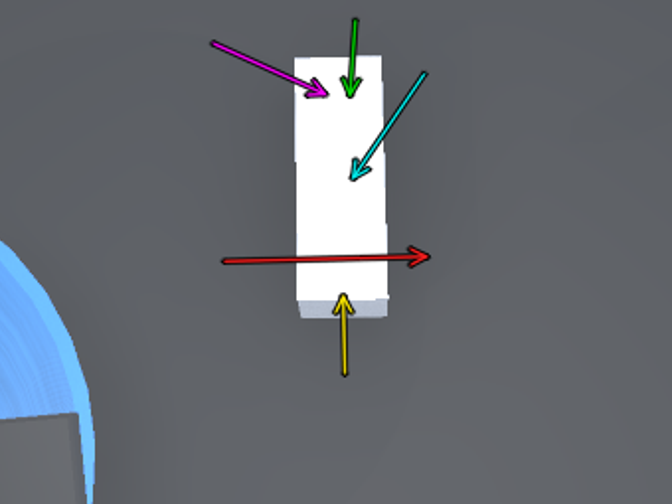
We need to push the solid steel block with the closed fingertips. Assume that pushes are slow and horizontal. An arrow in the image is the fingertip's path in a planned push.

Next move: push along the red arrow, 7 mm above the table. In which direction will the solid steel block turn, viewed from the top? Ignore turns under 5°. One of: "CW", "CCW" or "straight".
CCW
